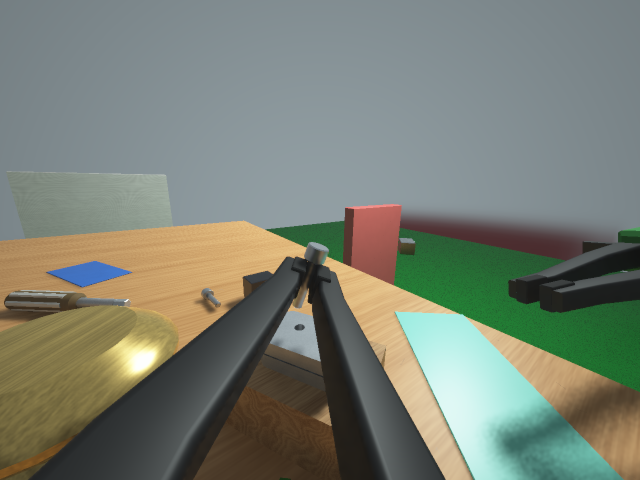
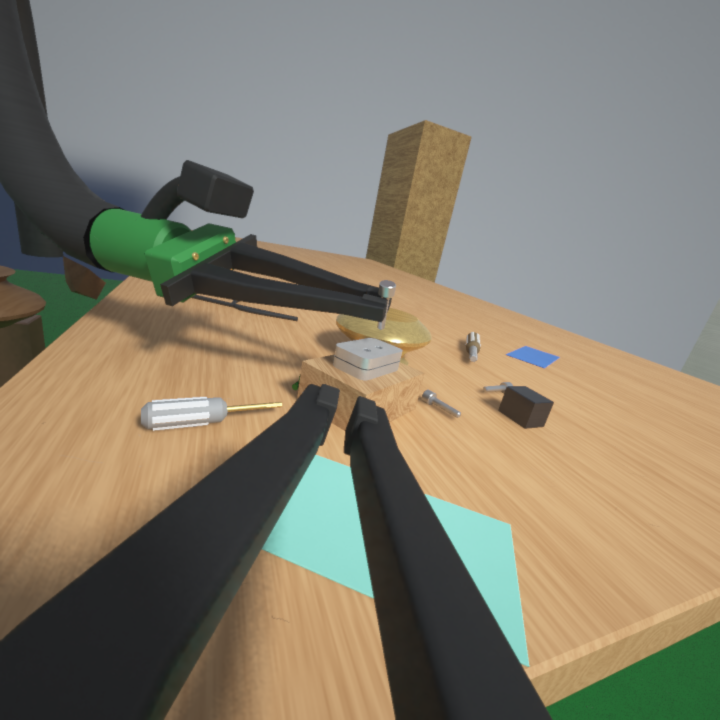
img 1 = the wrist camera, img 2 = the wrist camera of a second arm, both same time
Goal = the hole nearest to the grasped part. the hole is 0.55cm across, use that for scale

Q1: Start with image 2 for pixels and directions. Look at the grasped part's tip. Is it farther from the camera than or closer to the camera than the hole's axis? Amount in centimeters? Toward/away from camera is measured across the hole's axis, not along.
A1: Farther, 0.1 cm

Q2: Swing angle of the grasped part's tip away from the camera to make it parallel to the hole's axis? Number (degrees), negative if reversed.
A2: -18.7

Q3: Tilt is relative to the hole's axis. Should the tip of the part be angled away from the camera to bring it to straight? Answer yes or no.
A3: no
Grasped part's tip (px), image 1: [296, 306]
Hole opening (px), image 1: [299, 327]
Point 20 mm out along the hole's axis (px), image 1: [299, 292]
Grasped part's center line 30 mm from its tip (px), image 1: [316, 252]
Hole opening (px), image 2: [379, 347]
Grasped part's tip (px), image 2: [380, 328]
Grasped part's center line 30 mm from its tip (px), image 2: [387, 288]
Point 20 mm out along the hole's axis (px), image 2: [385, 319]
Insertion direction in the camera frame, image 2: [-0.18, 0.92, 0.34]
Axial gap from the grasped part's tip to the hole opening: 1.3 cm
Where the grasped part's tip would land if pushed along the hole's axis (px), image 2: [376, 346]
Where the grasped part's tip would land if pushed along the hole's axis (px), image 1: [296, 329]

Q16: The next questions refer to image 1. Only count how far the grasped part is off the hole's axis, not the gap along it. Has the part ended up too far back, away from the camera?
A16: No
